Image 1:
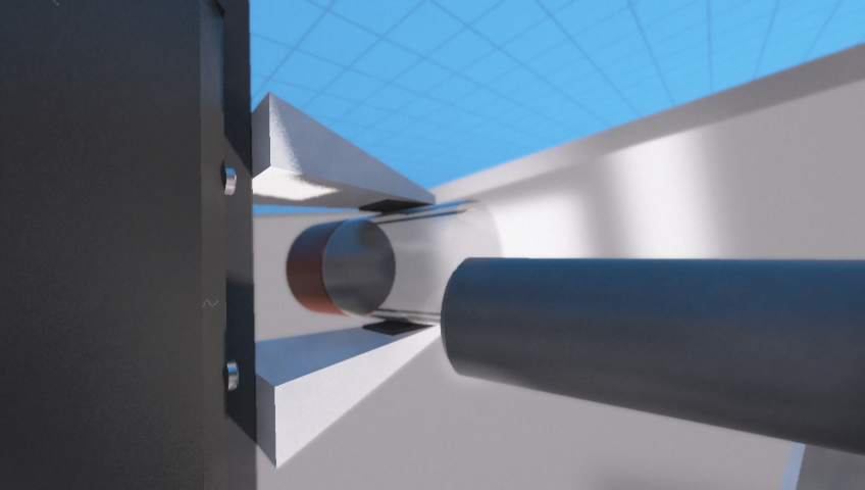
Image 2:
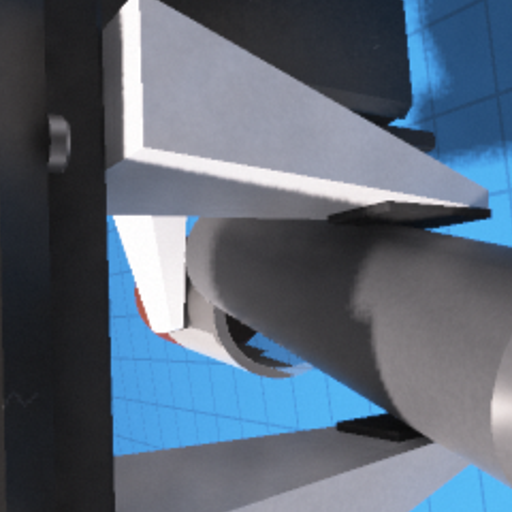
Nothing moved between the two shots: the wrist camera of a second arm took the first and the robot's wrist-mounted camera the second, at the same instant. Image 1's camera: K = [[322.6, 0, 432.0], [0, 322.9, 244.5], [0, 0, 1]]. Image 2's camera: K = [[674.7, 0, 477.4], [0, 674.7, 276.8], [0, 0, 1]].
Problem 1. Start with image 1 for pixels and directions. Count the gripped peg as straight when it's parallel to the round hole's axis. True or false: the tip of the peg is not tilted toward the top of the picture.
False
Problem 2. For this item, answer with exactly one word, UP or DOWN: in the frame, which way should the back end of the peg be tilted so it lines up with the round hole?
UP
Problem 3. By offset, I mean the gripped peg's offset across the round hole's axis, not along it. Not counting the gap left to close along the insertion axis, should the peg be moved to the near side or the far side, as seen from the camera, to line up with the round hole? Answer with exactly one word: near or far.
far
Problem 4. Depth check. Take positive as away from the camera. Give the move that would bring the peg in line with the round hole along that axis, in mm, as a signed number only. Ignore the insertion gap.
+12
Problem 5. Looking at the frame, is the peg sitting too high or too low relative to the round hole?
Too low
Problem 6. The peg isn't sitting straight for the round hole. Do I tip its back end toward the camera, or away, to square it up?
Toward
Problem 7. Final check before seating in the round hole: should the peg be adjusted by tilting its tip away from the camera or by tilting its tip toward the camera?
It should be adjusted by tilting its tip 7° away from the camera.
